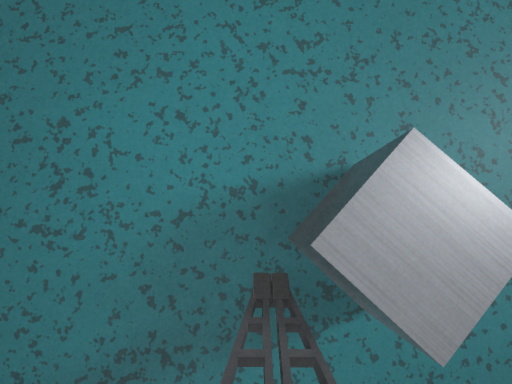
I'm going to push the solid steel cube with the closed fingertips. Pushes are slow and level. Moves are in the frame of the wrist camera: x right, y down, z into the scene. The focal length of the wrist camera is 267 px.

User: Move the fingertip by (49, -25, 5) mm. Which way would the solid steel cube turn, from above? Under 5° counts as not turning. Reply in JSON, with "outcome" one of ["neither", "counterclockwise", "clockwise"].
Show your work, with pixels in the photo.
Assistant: The push goes from (270, 277) to (362, 226).
In the photo, it goes mostly right.
The center of mass is at (385, 237). Projected to the push's height, it's at (369, 236).
The push's line passes above the center of mass.
Pushing right, above the center of mass, turns it clockwise.
Answer: {"outcome": "clockwise"}

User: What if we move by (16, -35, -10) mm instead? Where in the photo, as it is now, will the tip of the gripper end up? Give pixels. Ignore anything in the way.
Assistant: (305, 209)

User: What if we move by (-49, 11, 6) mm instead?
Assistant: (177, 294)

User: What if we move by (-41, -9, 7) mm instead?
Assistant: (192, 257)

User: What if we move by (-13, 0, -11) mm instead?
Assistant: (243, 284)
